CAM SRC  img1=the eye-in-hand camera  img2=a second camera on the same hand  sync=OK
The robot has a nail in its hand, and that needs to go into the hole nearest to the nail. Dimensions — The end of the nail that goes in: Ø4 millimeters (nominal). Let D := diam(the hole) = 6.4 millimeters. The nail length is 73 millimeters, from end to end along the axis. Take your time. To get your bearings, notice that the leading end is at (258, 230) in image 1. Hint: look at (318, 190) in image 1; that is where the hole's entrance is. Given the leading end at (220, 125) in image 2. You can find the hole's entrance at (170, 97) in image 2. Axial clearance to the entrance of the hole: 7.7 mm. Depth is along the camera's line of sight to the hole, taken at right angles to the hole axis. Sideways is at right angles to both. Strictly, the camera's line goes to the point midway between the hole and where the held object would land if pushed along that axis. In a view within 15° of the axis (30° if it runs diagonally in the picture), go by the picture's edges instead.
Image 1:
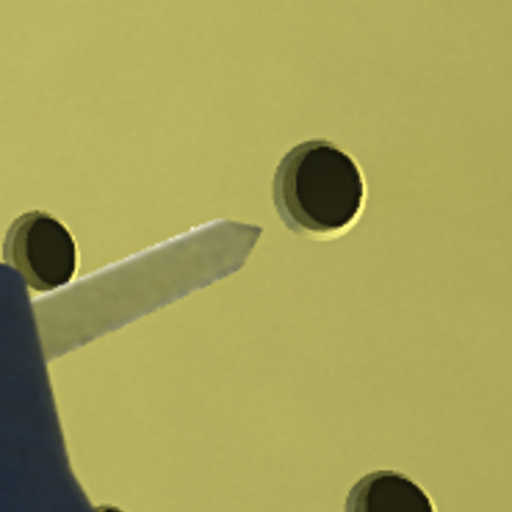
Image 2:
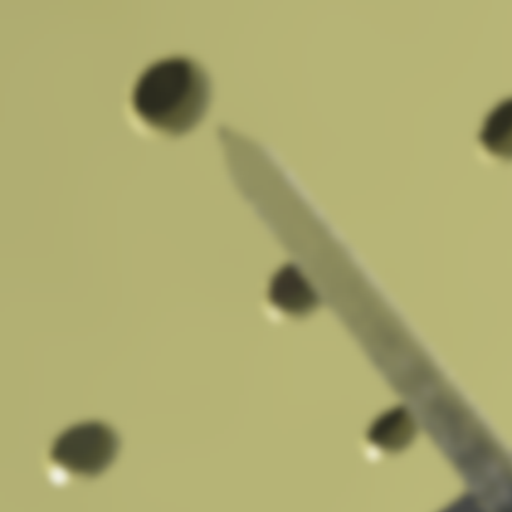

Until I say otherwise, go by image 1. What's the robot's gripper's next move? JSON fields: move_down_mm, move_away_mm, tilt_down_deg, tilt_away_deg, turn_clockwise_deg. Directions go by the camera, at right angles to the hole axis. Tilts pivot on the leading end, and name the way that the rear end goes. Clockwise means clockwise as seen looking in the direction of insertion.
{"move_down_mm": -1.2, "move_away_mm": -1.6, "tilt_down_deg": -2, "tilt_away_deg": 2, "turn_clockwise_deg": 0}
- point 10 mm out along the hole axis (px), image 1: (256, 212)
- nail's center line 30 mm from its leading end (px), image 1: (52, 324)
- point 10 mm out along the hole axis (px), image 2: (227, 164)
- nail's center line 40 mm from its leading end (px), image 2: (468, 441)
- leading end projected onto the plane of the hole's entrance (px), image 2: (176, 74)
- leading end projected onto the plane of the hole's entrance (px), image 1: (305, 213)
